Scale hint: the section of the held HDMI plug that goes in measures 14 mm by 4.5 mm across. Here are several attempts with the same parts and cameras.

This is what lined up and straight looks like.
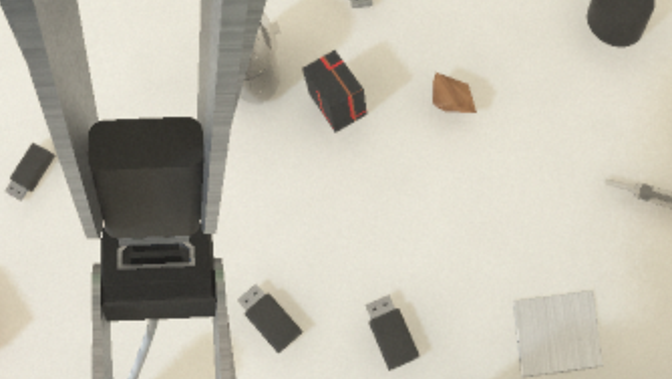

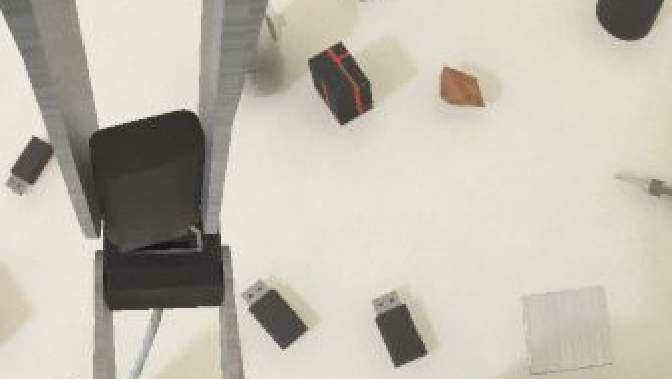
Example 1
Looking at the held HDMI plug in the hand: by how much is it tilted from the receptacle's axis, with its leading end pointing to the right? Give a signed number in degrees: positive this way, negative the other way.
-1.4
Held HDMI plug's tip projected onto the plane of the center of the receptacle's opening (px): (151, 238)

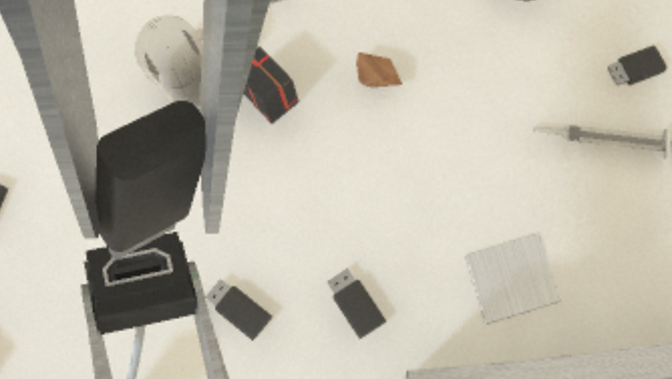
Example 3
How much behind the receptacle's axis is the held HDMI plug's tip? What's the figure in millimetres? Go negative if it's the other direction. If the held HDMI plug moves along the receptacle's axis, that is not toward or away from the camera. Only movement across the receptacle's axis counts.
-4.6
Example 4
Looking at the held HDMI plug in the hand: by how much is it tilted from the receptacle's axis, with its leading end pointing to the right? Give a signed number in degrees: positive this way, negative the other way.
-7.0
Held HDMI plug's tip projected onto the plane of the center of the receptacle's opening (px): (146, 282)

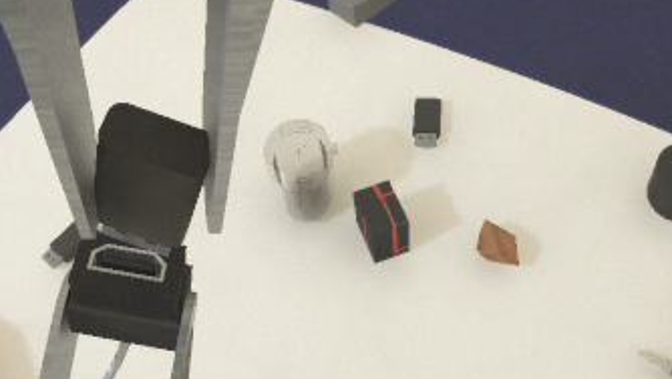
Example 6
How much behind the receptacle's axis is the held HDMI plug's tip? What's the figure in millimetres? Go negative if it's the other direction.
-0.6
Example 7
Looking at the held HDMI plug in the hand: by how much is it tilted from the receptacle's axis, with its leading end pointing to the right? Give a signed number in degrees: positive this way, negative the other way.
-5.3
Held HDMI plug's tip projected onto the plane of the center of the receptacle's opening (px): (139, 263)

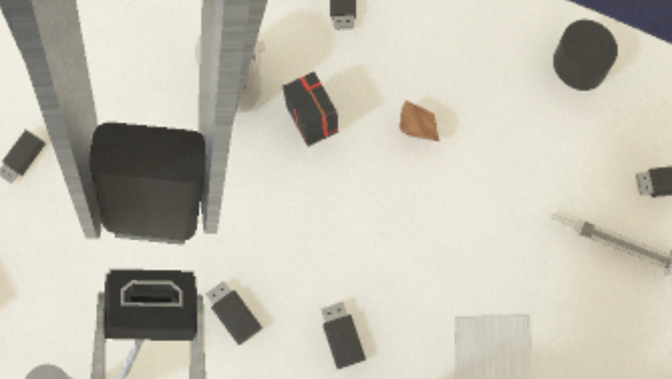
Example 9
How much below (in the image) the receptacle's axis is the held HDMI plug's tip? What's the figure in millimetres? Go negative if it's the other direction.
0.1
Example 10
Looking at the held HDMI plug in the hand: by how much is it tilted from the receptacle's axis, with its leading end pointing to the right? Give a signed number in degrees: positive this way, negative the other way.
2.4
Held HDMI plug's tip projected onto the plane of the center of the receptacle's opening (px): (145, 293)
